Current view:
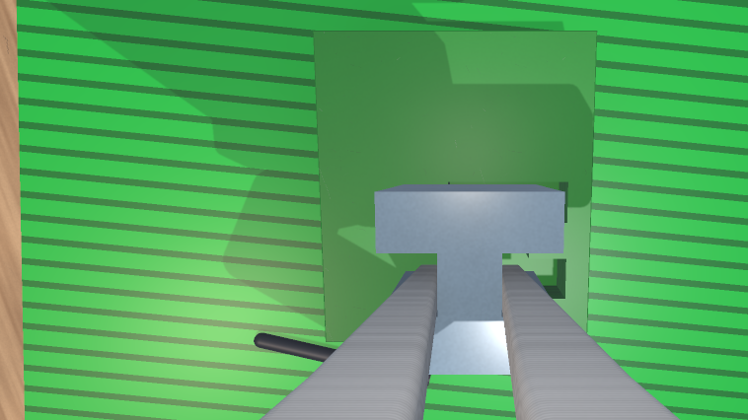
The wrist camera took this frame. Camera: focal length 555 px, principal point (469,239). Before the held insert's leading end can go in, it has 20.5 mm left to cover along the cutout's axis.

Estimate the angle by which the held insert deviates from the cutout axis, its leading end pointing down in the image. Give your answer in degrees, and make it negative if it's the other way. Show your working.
Leading end at (469,249)
50 mm back along its center line: (469,285)
If it were straight, that would be at (469,290)
The difference has a component of 5.2 px up in the image
At about 4.8 px/mm, that's 5.2 / 4.8 = 1.1 mm
Its tail end leans asin(1.1 / 50) = 1° that way, so its leading end points down in the image
So: 1
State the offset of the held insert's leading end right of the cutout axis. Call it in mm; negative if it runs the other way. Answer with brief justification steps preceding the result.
Leading end at (469,249), cutout at (507,241)
Gap along the axis ≈ 20.5 mm
Pushed straight in, it lands at (469,238)
Its miss has a component of 37.7 px left
Scale that way ≈ 3.04 px/mm
Offset = 37.7 / 3.04 = 12.4 mm
So: -12.4
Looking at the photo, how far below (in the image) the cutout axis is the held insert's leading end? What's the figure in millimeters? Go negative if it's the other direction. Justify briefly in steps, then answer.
Leading end at (469,249), cutout at (507,241)
Gap along the axis ≈ 20.5 mm
Pushed straight in, it lands at (469,238)
Its miss has a component of 2.2 px up in the image
Scale that way ≈ 3.0 px/mm
Offset = 2.2 / 3.0 = 0.7 mm
So: -0.7
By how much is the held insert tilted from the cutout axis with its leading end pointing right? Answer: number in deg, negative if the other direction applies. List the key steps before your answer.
Leading end at (469,249)
50 mm back along its center line: (469,285)
If it were straight, that would be at (469,290)
The difference has a component of 0.4 px right
At about 4.92 px/mm, that's 0.4 / 4.92 = 0.1 mm
Its tail end leans asin(0.1 / 50) = 0° that way
So: 0
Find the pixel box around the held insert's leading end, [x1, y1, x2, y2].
[404, 184, 535, 312]
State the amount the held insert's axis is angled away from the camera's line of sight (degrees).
8
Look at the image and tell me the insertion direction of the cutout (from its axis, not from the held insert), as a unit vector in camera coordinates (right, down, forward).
[0.00, -0.15, 0.99]
